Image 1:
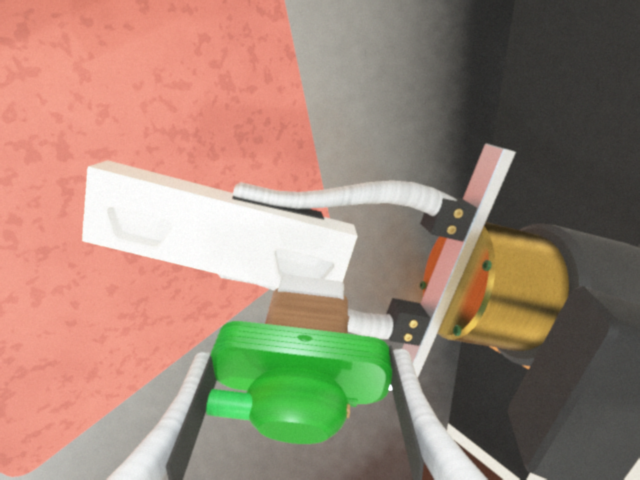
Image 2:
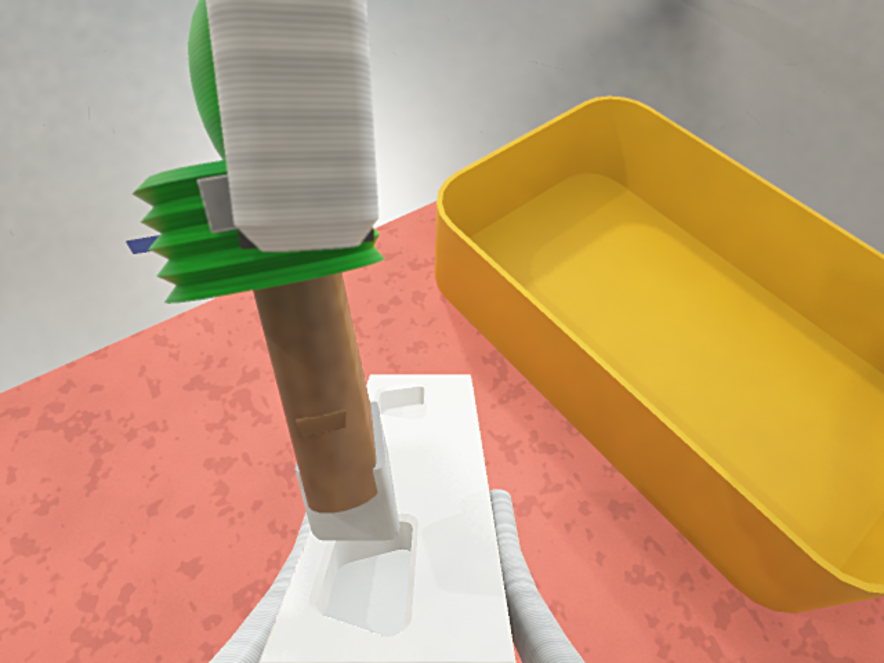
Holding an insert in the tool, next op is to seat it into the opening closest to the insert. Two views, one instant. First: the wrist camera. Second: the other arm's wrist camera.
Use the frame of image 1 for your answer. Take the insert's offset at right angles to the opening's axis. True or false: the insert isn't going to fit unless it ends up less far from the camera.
True
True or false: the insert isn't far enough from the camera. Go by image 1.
False
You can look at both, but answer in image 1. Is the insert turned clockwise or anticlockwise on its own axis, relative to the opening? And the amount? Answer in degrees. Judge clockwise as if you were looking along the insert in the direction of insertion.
Anticlockwise, 9°
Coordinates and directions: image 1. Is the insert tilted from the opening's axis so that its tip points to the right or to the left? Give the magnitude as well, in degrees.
Right, 3°
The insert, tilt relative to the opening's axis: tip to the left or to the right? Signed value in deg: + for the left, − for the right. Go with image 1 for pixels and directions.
-3
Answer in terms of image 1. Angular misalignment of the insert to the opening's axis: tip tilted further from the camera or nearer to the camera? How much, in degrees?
Nearer, 10°
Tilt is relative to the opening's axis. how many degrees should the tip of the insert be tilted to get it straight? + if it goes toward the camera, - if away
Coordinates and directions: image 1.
-10°
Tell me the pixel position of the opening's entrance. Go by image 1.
(301, 270)
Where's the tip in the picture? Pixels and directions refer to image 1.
(311, 288)
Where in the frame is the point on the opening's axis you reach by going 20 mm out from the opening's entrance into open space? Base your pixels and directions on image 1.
(300, 291)
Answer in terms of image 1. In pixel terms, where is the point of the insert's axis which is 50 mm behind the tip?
(298, 392)
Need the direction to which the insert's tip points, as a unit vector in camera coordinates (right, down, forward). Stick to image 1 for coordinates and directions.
[0.06, -0.49, 0.87]
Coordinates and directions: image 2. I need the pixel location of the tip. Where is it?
(355, 500)
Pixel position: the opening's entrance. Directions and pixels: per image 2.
(367, 565)
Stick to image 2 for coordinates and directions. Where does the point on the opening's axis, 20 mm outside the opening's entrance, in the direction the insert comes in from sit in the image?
(363, 446)
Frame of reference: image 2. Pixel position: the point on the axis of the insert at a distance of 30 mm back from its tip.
(307, 292)
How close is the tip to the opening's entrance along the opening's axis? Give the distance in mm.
14.0 mm
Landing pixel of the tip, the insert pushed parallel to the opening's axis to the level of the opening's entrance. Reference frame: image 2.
(359, 585)
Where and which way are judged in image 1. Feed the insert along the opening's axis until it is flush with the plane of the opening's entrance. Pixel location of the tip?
(312, 273)
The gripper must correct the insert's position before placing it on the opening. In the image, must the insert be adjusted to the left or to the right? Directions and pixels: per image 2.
To the right
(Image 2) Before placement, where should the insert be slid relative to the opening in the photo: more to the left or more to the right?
It should be slid more to the right.
